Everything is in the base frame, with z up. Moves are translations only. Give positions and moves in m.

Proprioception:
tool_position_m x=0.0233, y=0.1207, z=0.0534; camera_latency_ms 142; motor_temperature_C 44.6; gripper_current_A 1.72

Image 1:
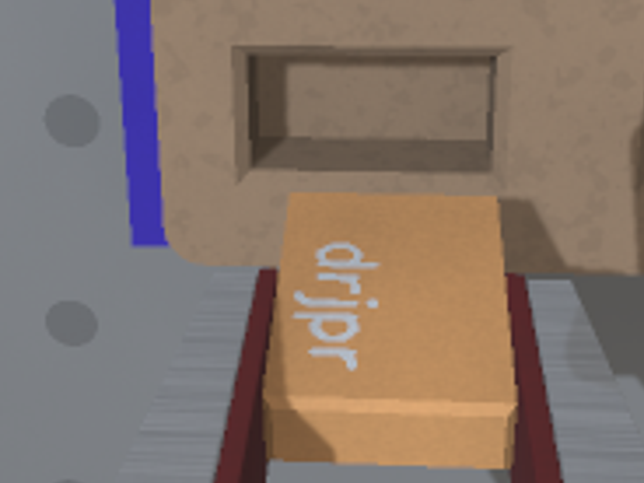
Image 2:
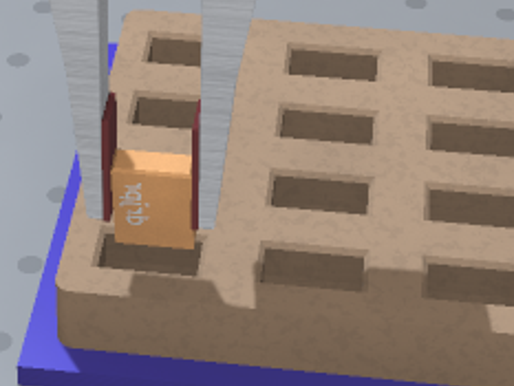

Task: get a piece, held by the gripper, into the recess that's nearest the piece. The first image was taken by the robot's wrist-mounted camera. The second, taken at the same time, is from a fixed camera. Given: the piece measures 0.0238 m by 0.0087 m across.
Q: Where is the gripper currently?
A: x=0.0233, y=0.1207, z=0.0534
